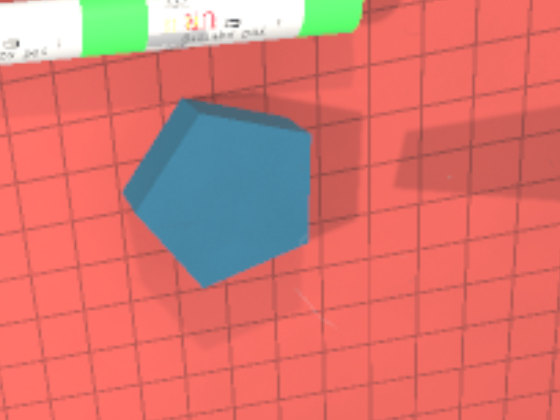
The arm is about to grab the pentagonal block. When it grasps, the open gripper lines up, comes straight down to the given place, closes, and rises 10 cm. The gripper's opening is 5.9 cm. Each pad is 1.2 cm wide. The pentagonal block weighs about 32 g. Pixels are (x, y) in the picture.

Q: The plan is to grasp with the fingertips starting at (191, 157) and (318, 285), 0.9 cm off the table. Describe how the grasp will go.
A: A finger hits the pentagonal block on the way in.
